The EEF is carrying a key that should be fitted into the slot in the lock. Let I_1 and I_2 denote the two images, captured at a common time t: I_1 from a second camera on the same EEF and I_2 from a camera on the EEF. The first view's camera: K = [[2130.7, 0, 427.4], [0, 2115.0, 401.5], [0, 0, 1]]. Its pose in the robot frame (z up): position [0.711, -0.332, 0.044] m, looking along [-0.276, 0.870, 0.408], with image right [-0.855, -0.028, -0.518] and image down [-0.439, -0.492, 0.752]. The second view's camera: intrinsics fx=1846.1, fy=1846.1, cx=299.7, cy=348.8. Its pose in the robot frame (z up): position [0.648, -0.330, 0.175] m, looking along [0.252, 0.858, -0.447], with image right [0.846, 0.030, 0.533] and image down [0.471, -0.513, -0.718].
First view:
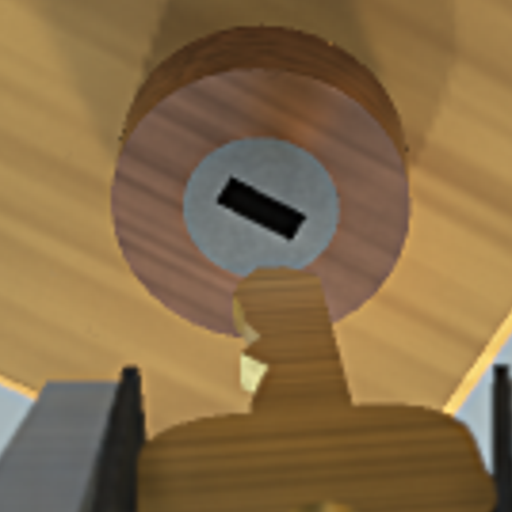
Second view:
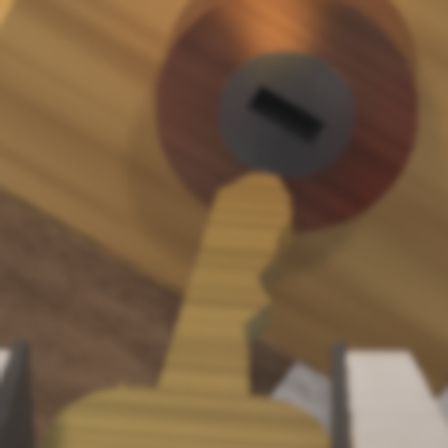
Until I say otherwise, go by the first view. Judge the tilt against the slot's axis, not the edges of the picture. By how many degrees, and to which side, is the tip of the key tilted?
4° to the left
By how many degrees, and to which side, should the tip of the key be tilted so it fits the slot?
4° to the right
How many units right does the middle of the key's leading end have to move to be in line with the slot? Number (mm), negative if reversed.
-1
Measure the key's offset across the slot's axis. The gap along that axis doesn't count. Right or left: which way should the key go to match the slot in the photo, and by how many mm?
Left, 1 mm
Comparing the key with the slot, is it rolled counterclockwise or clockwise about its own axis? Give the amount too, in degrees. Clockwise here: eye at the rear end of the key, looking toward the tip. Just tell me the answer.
Counterclockwise, 32°
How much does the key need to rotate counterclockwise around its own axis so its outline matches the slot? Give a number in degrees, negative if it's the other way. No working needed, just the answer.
-32
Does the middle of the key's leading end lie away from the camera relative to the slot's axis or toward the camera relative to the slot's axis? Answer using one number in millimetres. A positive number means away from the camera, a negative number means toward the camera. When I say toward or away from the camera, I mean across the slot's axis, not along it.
-1
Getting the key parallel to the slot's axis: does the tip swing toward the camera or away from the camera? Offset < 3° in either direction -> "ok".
Toward
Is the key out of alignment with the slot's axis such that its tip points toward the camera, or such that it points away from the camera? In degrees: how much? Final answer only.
Away, 8°
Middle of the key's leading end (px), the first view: (271, 282)
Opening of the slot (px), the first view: (261, 208)
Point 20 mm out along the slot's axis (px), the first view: (254, 318)
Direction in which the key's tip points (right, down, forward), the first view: [-0.13, -0.37, 0.92]
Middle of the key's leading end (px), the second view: (264, 186)
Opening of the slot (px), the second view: (286, 115)
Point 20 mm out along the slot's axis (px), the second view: (274, 207)
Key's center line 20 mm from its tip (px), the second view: (227, 322)
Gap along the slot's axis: 15 mm
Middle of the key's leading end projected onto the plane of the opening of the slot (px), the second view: (273, 119)
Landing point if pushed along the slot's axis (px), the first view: (275, 203)
